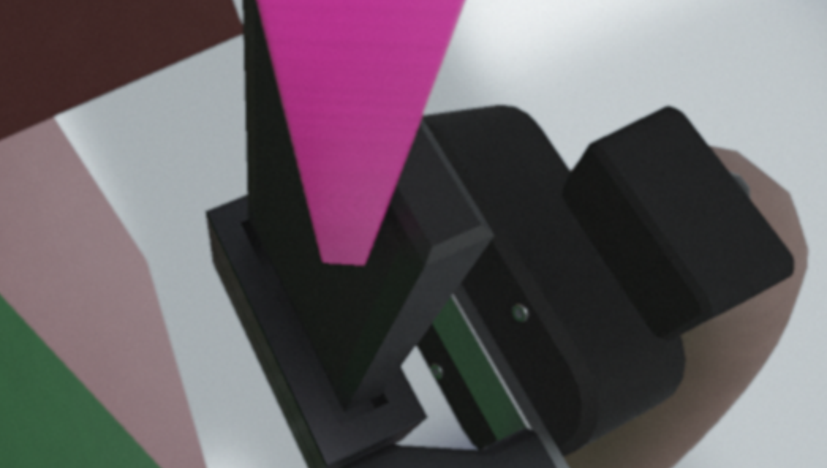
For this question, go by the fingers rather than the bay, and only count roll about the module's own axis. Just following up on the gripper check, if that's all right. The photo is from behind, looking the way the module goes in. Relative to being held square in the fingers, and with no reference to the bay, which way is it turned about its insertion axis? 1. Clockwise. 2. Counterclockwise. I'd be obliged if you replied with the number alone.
2
